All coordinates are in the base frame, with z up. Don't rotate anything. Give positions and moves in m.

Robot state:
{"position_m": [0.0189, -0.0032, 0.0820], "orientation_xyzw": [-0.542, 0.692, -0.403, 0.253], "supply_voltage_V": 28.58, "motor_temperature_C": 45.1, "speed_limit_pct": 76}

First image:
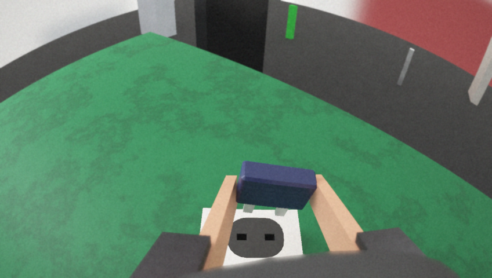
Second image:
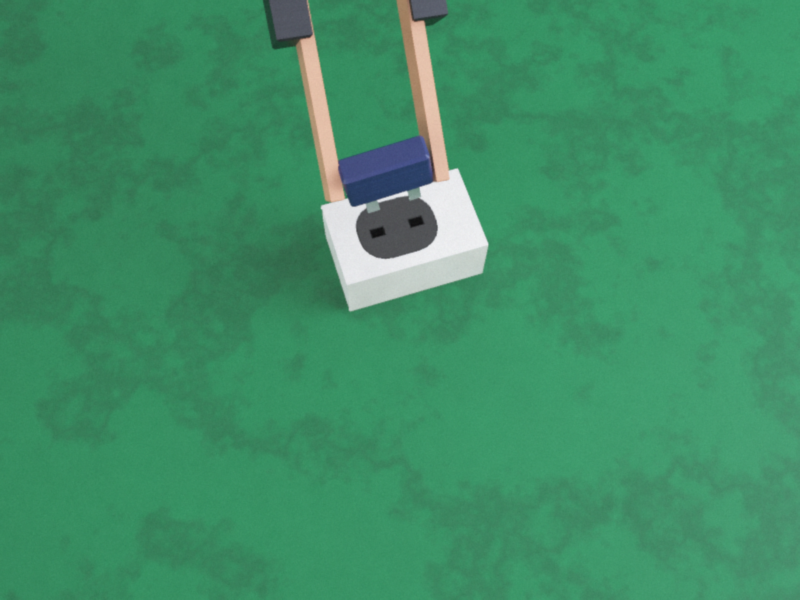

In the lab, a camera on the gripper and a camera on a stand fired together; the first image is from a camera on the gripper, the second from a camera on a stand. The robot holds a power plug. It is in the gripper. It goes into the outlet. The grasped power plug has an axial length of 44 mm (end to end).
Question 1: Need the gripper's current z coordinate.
0.0820 m

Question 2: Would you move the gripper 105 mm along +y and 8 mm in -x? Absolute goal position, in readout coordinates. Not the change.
[0.0109, 0.1018, 0.0820]

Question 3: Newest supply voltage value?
28.58 V
